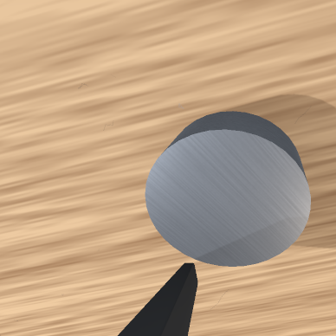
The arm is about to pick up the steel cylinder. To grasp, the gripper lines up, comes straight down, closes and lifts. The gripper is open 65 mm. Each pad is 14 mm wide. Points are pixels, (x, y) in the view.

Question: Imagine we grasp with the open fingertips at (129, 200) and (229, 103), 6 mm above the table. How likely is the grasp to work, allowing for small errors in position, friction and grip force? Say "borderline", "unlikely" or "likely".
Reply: unlikely
